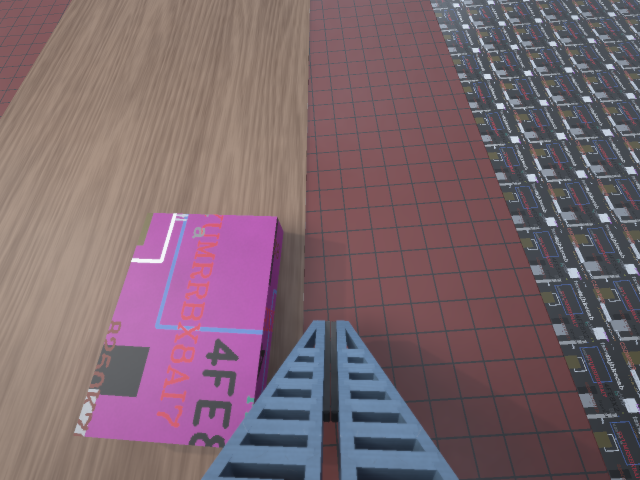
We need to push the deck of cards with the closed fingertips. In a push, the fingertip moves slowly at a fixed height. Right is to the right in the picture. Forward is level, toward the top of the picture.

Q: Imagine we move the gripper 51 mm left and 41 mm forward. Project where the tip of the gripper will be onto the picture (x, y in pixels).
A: [221, 234]

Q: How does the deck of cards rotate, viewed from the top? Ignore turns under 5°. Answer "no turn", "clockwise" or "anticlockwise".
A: anticlockwise

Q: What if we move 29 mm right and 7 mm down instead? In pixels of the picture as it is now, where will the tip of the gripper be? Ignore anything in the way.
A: [399, 326]

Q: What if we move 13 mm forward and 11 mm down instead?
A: [330, 297]

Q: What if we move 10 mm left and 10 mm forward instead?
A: [306, 300]

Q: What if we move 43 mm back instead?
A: [332, 456]
